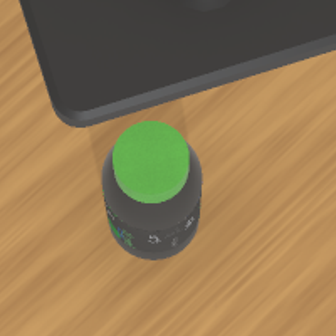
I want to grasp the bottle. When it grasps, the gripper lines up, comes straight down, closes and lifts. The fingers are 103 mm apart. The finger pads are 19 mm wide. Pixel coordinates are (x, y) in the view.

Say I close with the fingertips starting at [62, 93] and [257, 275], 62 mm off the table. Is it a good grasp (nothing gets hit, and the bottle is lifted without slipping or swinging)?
Yes
